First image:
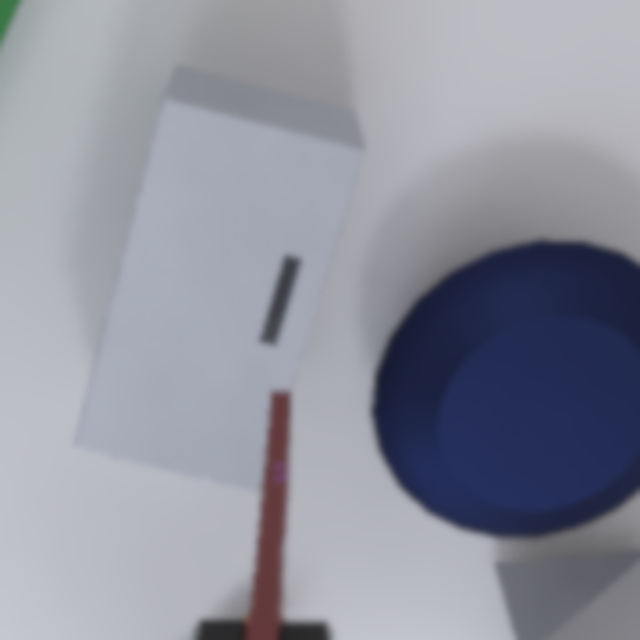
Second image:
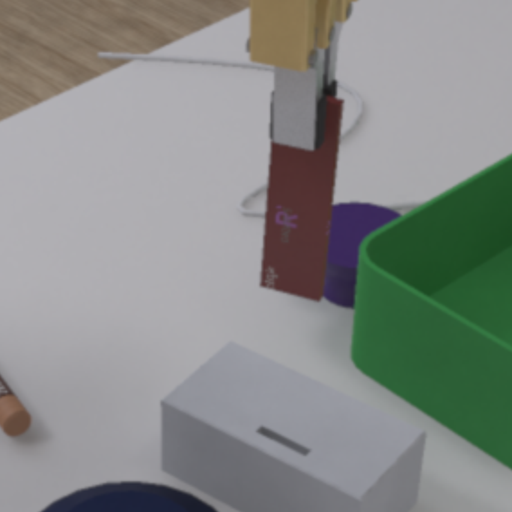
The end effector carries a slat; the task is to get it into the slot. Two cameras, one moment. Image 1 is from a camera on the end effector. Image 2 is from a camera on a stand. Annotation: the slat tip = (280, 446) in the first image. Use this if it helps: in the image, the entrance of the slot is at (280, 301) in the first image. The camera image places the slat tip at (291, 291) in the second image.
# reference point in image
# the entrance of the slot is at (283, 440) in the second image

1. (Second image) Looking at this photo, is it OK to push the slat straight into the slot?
Not yet. Roll the slat 14 deg clockwise, as seen from its back end. Then slide it straight in.
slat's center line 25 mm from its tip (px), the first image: (274, 519)
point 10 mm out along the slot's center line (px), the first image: (280, 317)
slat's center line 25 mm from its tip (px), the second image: (296, 230)
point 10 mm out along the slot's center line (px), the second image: (284, 420)
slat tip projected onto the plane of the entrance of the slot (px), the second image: (282, 440)
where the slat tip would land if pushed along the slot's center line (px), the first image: (280, 301)
